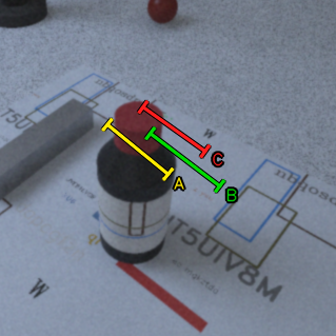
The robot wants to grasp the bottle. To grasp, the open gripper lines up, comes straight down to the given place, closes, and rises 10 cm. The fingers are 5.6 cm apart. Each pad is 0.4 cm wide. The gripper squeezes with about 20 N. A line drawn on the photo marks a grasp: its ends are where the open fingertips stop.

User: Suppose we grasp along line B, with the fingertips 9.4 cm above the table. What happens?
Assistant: A finger hits the bottle on the way in.
